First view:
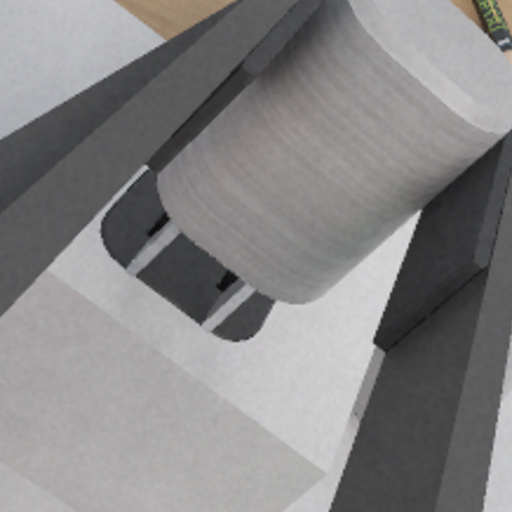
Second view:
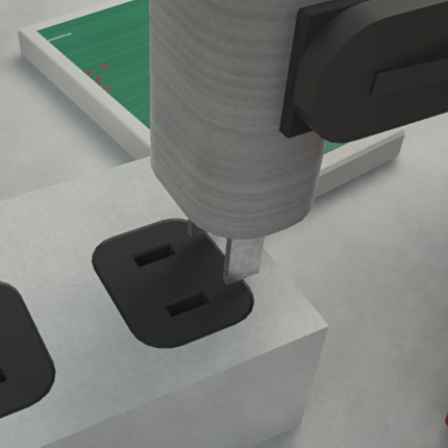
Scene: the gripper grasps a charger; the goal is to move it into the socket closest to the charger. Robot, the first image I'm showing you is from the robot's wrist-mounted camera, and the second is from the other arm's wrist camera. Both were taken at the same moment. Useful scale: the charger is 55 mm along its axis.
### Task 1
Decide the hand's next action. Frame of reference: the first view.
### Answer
Shift the charger 1.6 mm toward the top of the picture and 10.0 mm to the far side. Then guide it straight in.
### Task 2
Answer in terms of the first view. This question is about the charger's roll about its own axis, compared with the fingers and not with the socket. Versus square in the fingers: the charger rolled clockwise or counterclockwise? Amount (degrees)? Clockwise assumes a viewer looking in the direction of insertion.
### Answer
0°
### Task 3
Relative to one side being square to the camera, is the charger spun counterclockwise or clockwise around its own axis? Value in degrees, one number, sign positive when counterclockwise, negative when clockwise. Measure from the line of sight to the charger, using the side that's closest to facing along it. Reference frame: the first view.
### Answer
9
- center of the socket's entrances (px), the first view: (201, 249)
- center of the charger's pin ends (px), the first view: (175, 288)
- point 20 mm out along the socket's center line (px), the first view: (287, 168)
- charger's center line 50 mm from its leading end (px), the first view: (418, 61)
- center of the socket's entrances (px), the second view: (170, 278)
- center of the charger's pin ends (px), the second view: (222, 253)
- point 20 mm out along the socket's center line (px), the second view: (172, 189)
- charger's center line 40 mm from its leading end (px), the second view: (242, 44)
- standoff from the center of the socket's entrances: 1.4 mm
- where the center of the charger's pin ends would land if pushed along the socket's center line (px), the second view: (221, 259)
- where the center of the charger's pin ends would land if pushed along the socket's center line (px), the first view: (169, 294)
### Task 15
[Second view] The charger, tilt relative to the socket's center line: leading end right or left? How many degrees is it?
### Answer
0°
